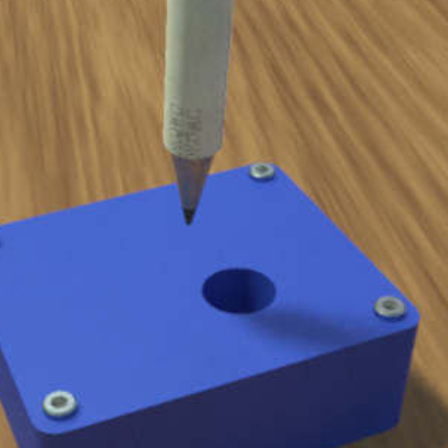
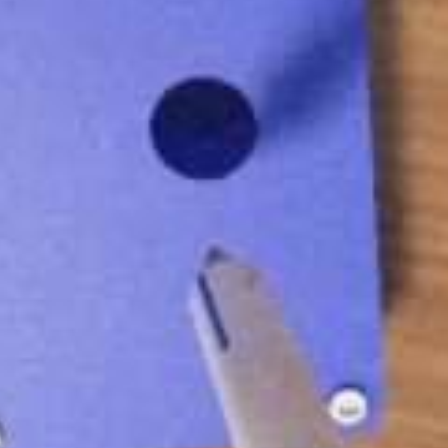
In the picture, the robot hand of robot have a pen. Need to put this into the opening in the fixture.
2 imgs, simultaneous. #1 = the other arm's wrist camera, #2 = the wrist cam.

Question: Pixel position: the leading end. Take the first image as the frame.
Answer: (188, 223)
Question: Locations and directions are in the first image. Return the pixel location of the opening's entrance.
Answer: (238, 290)
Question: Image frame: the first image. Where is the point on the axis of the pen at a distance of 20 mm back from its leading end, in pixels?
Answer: (193, 133)
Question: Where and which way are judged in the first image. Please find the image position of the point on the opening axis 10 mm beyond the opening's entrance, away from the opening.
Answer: (240, 250)
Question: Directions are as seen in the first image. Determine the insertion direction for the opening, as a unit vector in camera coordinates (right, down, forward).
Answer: [0.04, 0.77, 0.64]
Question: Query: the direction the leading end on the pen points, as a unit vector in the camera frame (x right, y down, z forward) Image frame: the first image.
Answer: [0.00, 0.70, 0.71]
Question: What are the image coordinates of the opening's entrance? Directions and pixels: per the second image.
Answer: (203, 129)
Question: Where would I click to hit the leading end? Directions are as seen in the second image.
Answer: (212, 250)
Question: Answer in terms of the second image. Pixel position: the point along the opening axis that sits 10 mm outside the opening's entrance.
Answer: (204, 149)
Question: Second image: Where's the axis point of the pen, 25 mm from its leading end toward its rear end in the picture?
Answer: (238, 318)
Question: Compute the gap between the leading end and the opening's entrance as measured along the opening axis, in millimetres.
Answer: 19.2
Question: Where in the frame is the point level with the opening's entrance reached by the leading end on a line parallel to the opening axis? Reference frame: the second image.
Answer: (209, 204)
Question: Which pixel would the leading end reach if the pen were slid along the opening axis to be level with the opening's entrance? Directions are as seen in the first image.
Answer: (188, 303)
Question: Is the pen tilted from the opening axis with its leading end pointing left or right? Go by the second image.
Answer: Left
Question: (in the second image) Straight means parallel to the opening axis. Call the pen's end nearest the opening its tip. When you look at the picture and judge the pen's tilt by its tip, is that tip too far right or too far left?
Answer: The tip is too far left.
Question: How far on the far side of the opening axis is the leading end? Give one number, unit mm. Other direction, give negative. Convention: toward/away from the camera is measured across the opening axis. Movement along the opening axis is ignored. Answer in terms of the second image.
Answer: 10.9
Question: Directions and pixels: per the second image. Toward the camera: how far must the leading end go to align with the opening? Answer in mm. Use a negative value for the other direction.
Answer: 10.9
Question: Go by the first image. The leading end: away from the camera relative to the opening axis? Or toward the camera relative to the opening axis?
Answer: Toward
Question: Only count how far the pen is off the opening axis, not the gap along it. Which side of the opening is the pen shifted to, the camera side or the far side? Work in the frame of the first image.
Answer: The camera side, 4.5 mm.
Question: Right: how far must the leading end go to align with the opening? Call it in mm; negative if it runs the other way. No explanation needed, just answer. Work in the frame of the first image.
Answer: 9.9
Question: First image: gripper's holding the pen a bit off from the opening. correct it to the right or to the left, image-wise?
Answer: to the right
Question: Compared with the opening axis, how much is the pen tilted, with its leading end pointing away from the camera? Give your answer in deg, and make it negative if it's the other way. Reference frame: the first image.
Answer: 6
